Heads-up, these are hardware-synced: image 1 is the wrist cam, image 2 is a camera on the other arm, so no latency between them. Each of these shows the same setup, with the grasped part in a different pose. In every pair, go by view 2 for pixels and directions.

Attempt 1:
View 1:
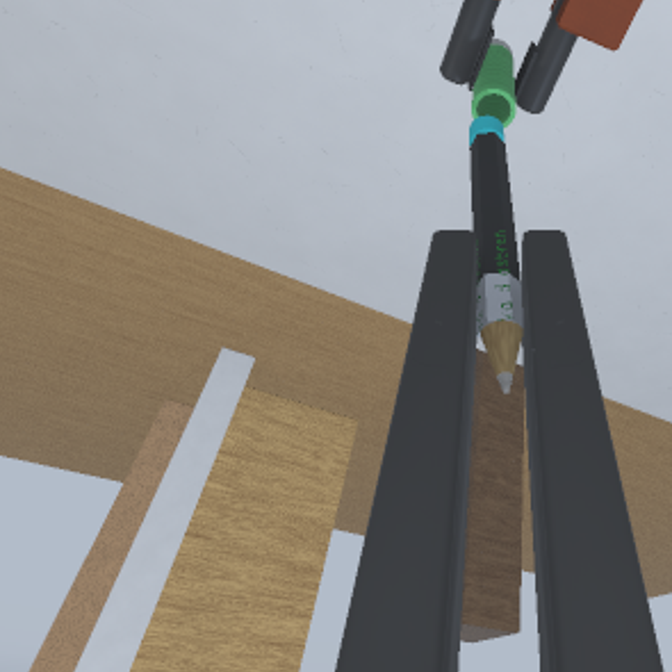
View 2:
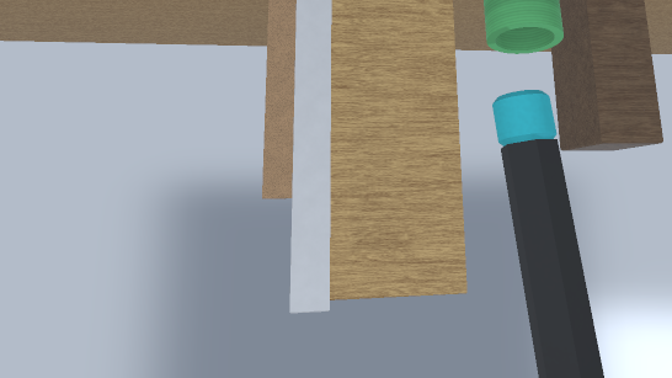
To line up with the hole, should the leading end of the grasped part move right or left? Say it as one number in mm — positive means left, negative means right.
-2

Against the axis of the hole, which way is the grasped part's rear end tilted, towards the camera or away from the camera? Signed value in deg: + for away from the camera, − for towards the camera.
7
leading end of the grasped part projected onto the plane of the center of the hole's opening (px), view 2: (514, 43)
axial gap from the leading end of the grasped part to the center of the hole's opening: 10 mm

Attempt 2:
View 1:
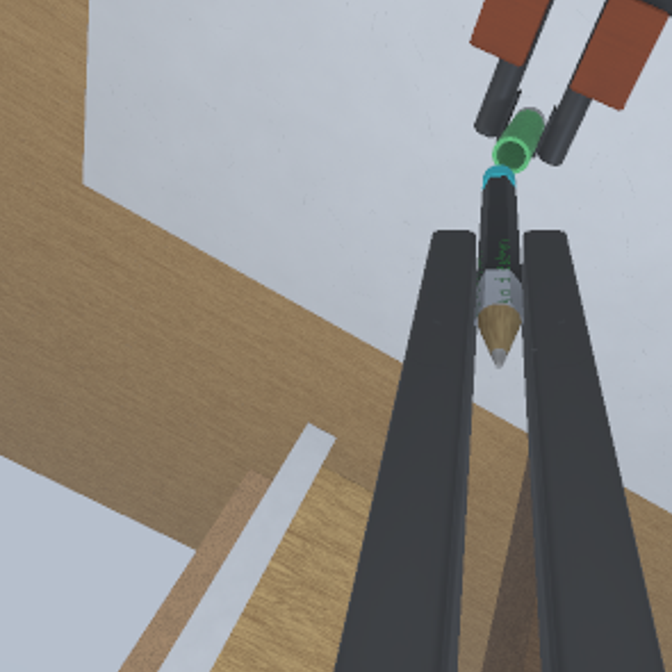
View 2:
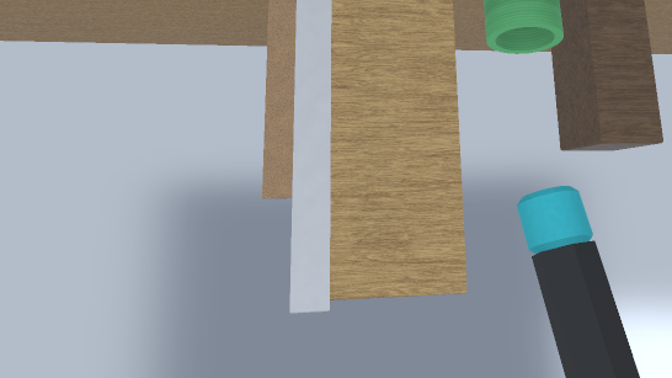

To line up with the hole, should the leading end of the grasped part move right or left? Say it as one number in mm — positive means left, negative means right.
1
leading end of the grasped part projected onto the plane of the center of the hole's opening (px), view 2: (529, 35)
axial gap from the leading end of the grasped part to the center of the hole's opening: 29 mm

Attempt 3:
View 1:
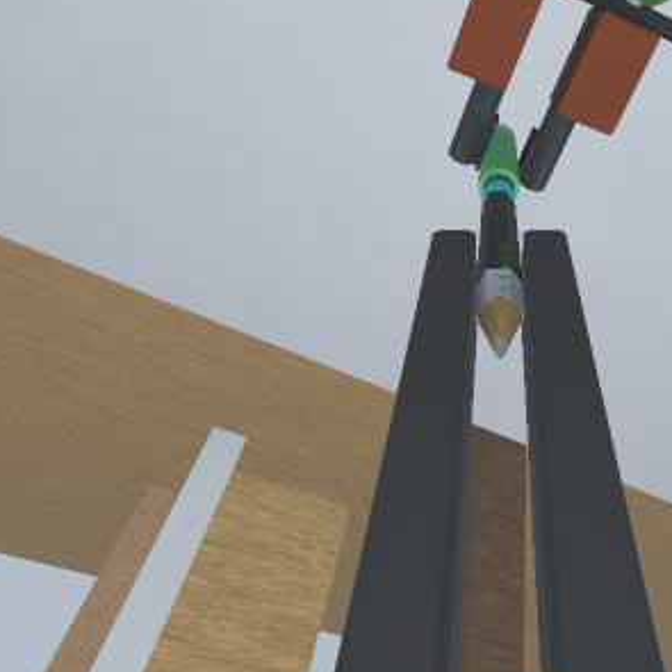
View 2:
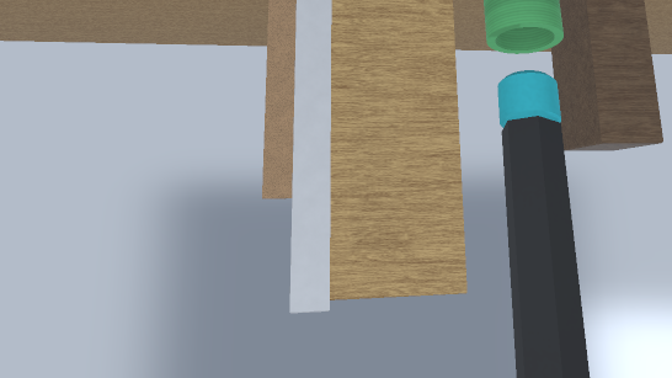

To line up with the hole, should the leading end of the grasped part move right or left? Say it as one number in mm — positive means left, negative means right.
0

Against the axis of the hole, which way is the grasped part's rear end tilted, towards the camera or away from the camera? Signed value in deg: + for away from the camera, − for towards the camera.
-6
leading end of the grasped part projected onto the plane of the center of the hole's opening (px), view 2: (522, 36)
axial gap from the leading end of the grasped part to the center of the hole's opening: 9 mm

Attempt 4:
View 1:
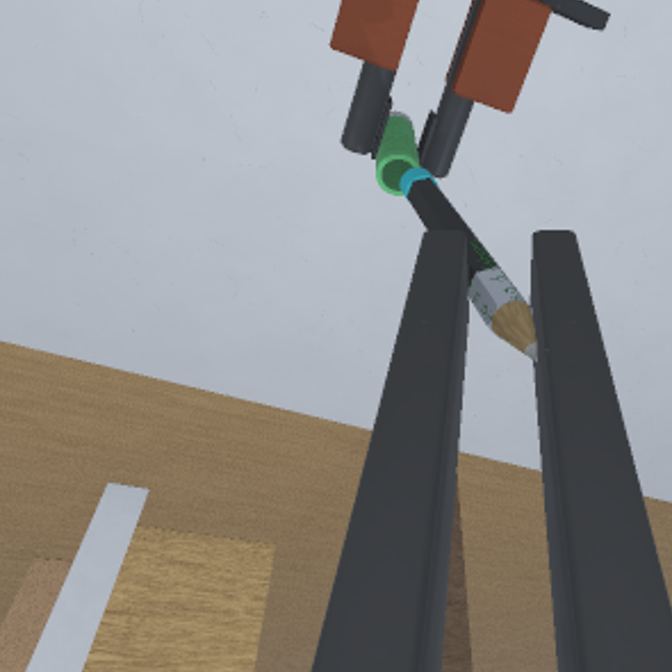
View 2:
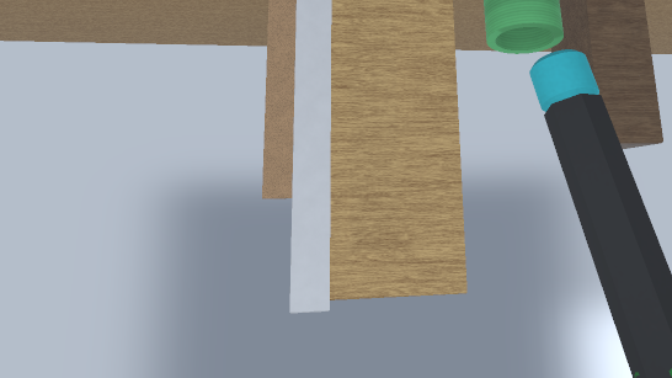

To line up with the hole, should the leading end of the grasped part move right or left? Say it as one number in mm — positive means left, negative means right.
5

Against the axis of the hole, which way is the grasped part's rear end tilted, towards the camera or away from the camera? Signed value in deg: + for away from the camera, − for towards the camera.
-1
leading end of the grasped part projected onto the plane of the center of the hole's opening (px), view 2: (552, 36)
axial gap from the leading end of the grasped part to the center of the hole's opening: 5 mm
